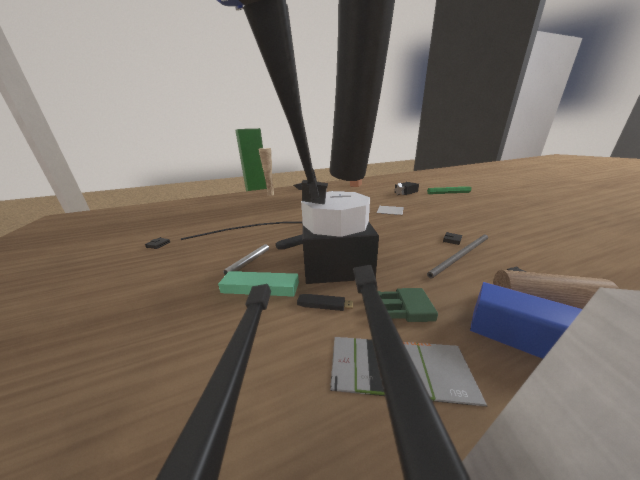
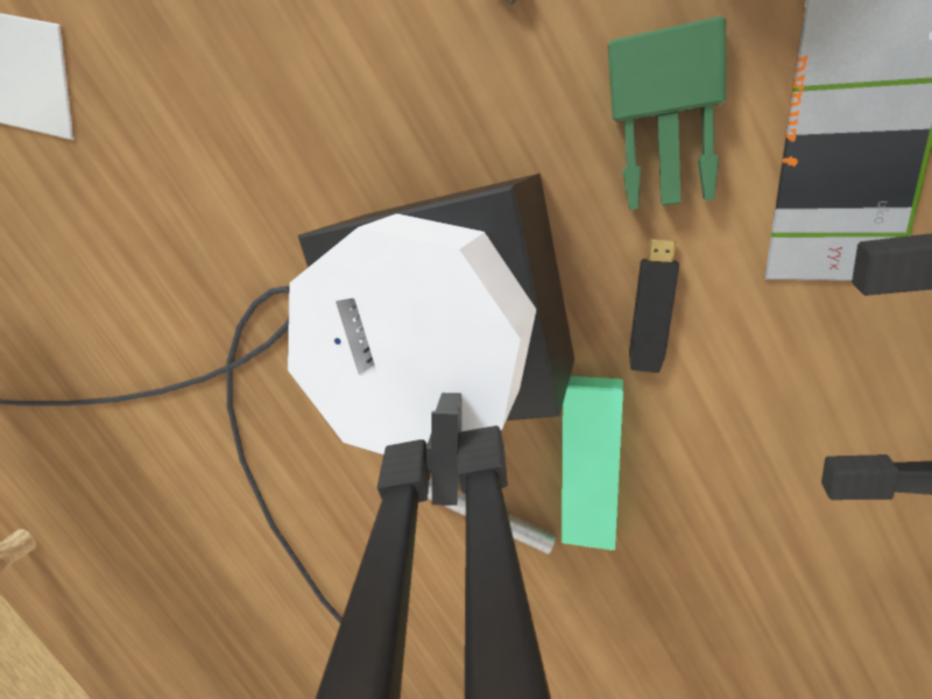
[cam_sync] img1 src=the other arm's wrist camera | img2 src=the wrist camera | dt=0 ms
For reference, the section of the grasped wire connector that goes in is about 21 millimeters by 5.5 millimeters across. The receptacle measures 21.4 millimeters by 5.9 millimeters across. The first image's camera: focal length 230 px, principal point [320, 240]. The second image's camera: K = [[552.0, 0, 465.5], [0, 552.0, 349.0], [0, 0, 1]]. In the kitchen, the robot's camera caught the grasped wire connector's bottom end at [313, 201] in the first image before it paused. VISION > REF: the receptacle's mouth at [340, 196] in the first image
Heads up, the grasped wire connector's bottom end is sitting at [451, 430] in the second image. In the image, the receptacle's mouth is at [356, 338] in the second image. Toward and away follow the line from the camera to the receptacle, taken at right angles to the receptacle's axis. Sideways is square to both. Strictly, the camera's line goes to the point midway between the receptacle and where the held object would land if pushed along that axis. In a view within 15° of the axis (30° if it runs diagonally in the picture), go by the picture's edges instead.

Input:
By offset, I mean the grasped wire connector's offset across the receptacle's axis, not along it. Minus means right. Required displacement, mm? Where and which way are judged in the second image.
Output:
34 mm
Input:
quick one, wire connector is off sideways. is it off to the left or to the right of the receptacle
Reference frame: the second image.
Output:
to the right
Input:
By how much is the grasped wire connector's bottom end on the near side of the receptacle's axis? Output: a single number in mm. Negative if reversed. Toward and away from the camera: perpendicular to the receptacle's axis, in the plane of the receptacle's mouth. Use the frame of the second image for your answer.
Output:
0
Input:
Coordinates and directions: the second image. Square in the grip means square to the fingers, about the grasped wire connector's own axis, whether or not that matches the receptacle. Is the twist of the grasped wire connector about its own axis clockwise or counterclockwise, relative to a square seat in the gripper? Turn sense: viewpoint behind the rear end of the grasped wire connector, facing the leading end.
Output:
Clockwise
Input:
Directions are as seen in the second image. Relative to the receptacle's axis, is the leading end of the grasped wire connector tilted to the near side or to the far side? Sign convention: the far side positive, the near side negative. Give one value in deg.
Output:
14
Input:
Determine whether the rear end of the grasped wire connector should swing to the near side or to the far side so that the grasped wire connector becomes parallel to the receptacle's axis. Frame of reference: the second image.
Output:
Far side
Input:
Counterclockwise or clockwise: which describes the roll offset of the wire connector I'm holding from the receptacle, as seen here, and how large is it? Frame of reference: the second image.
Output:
Clockwise, 13°.
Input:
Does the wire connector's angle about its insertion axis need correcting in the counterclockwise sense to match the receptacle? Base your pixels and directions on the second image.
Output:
Yes.
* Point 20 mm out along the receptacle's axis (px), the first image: [340, 176]
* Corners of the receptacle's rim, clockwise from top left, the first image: [329, 196], [350, 195], [352, 196], [330, 197]
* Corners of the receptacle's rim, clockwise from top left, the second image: [334, 300], [354, 297], [377, 374], [358, 376]
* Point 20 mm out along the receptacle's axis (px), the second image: [317, 367]
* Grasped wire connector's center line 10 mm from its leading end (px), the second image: [447, 446]
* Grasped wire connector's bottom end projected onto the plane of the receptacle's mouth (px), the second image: [453, 426]
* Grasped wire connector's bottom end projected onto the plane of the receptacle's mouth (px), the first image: [313, 203]
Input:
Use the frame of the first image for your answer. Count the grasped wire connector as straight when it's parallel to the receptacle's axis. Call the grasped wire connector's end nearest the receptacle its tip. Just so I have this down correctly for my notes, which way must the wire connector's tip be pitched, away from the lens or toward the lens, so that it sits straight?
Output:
Toward
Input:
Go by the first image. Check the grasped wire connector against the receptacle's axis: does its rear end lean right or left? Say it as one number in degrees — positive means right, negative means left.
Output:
7
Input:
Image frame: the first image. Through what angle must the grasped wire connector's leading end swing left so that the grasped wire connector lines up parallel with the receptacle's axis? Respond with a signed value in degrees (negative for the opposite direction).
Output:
-7
